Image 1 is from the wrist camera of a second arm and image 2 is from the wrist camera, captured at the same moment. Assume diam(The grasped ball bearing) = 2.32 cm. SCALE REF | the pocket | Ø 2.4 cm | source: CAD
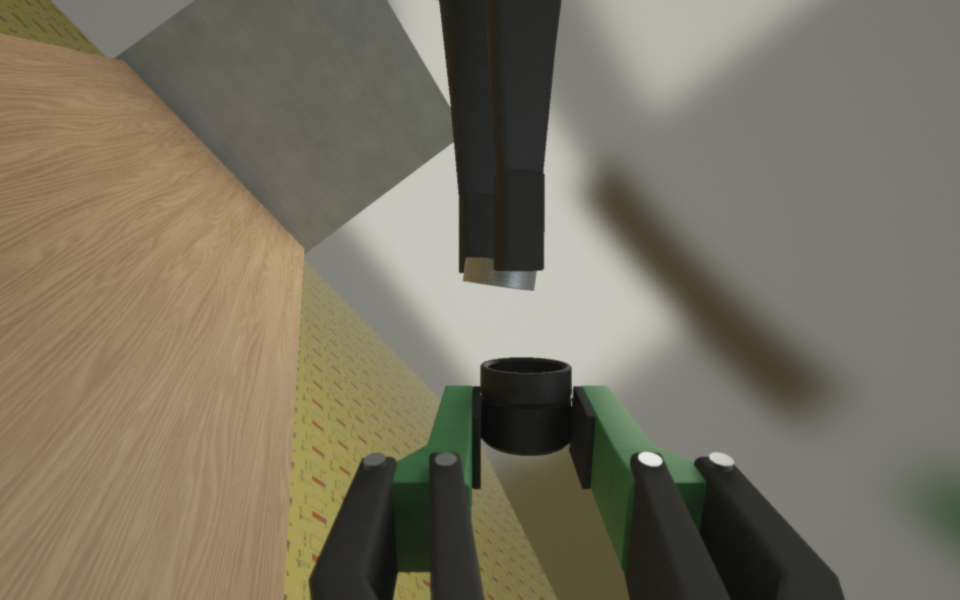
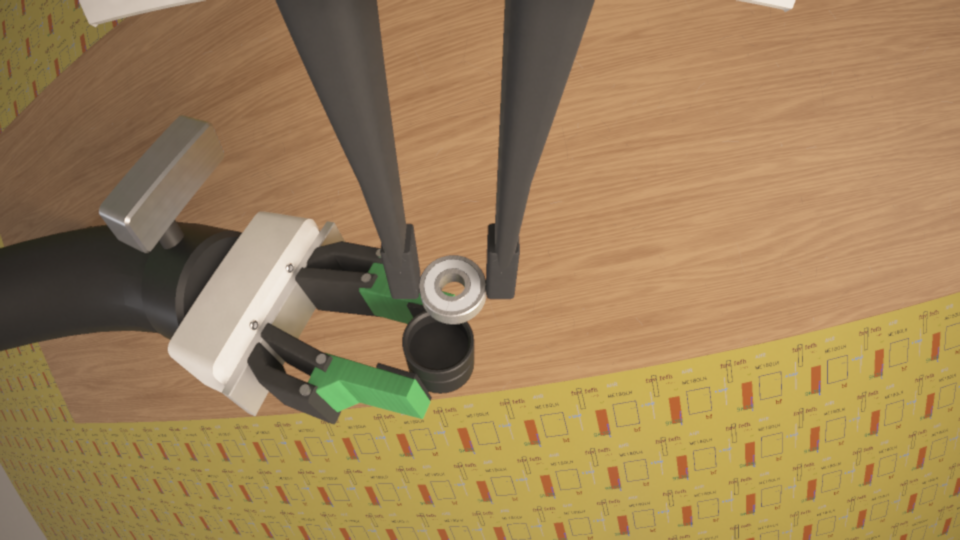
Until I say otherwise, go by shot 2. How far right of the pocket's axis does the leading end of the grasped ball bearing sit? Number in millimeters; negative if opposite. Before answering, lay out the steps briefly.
Leading end at [453, 293], pocket at [437, 339]
Gap along the axis ≈ 24.5 mm
Pushed straight in, it lands at [455, 325]
Its miss has a component of 19.3 px right
Scale that way ≈ 2.54 px/mm
Offset = 19.3 / 2.54 = 7.6 mm
So: 7.6
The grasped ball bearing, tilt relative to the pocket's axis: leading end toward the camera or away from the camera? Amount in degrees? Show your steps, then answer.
If it were straight, the grasped ball bearing would be seen about 31° from end-on
It's seen about 24° from end-on
Its tail end leans 31 - 24 = 7° toward the camera, so its leading end points away from the camera
So: 7° away
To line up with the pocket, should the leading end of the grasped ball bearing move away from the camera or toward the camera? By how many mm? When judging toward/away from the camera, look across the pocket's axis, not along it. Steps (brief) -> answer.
Shot 2: leading end at [453, 293], pocket at [437, 339]
Shot 1: leading end at [498, 286], pocket at [525, 364]
Let g be the gap along the axis, d the offset away from shot 2's camera, and s the offset to the right in shot 2
s ≈ 7.6 mm
In shot 2 it looks 15.6 mm out along the axis: 0.44 g + 0.9 d - 0.04 s = 15.6
In shot 1 it looks 24.7 mm out along the axis: 0.98 g - 0.1 d + 0.16 s = 24.7
Solving: g = 24.5 mm, d = 5.7 mm
So: 5.7 mm toward
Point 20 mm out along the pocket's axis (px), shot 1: [525, 300]
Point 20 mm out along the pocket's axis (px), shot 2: [434, 315]
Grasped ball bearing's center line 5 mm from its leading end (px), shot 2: [452, 287]
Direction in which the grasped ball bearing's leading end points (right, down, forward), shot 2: [0.02, 0.44, 0.90]
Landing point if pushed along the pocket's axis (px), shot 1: [498, 362]
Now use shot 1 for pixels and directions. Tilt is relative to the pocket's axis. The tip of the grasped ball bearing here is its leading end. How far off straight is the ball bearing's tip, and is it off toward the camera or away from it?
2°, toward the camera
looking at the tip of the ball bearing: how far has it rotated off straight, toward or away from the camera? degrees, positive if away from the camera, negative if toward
-2°
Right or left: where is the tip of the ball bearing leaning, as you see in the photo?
left
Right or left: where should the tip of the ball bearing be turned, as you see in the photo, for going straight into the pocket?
right
